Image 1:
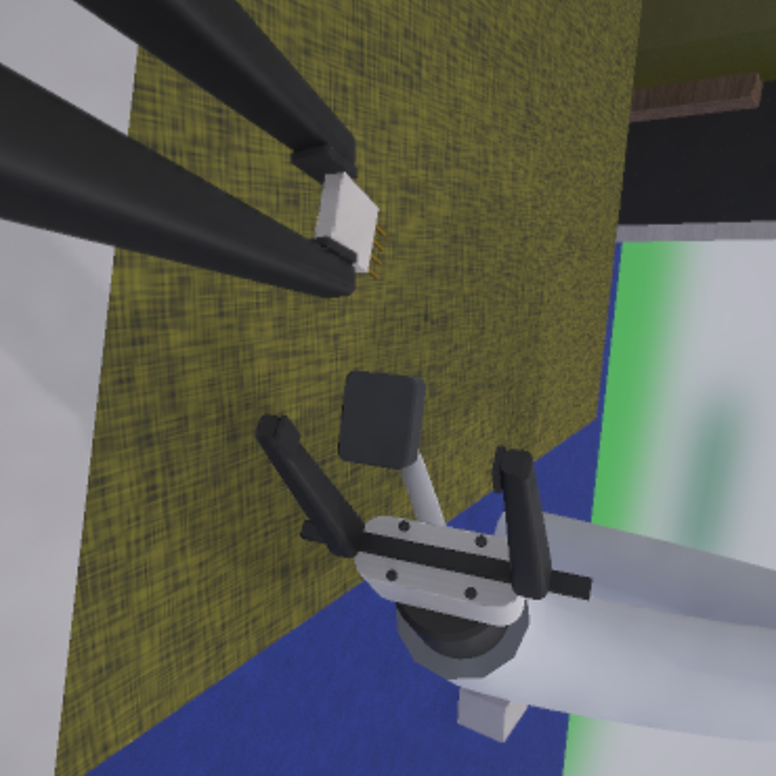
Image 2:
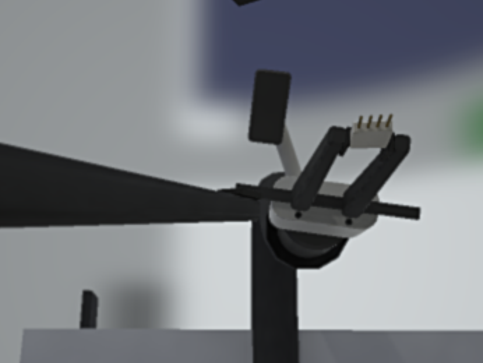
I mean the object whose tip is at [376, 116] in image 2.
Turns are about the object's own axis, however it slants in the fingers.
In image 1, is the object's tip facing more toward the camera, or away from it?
away
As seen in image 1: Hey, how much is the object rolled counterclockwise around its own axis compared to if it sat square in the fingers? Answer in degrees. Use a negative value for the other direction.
-7.1
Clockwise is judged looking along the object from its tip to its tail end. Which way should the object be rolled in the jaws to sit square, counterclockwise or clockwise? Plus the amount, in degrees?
7.1° clockwise
